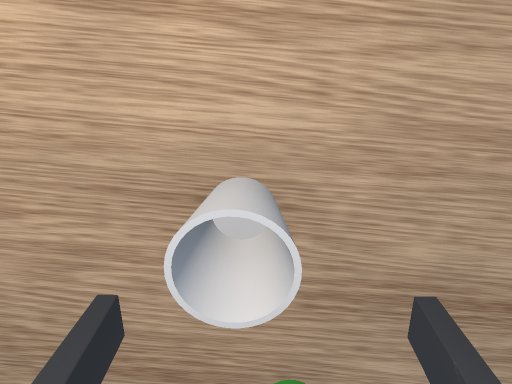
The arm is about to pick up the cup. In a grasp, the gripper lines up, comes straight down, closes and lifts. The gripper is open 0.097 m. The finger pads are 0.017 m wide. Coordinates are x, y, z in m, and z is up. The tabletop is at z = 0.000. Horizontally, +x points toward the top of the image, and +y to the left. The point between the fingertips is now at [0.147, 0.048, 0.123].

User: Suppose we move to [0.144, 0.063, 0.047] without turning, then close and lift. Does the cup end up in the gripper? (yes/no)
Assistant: yes

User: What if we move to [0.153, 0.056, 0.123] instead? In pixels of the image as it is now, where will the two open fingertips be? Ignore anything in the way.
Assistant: [94, 302] and [387, 303]

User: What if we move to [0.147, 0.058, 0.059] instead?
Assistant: [145, 231] and [342, 231]
